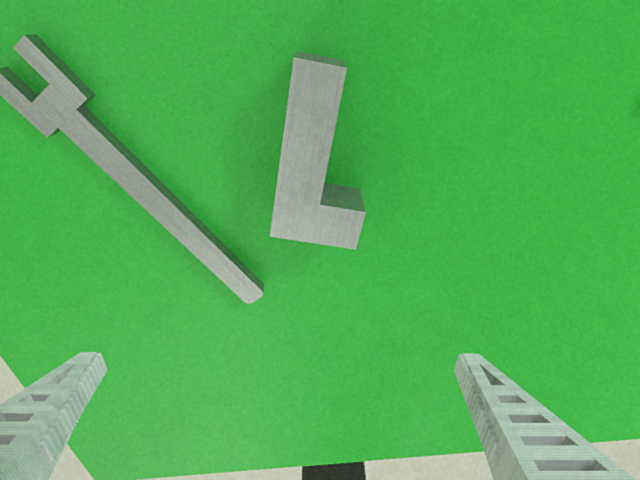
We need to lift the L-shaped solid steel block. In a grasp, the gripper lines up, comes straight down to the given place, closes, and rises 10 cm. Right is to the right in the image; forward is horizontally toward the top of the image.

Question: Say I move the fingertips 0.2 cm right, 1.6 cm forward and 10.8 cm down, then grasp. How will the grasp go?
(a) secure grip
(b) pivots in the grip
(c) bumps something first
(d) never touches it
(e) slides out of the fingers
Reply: a
